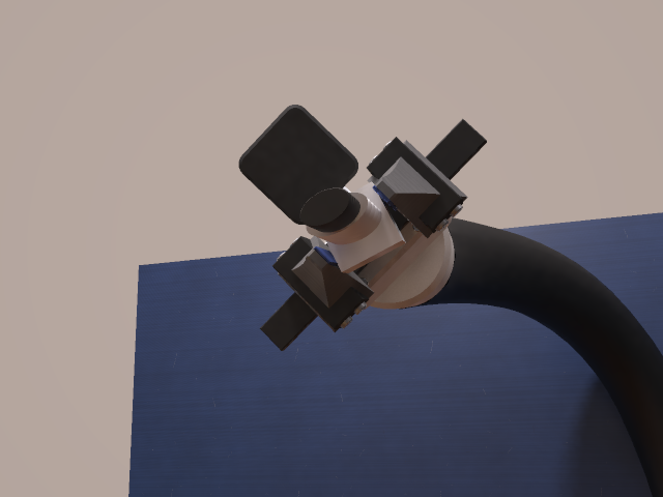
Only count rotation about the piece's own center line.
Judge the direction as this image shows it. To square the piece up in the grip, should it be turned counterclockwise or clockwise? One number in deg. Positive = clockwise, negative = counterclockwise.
-17.9
